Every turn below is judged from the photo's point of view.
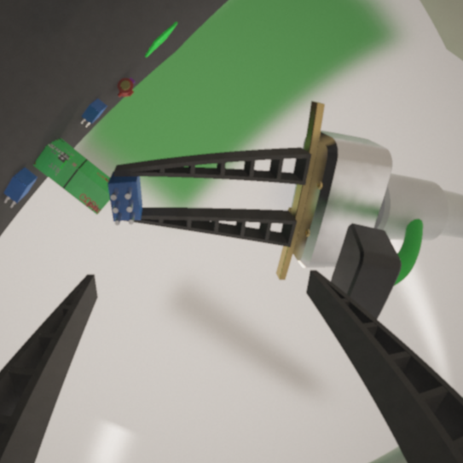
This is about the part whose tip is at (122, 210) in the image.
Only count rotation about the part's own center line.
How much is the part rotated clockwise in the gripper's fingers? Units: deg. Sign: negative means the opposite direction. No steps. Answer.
-5
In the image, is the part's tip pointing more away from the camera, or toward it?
Toward
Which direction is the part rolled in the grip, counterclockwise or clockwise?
Counterclockwise
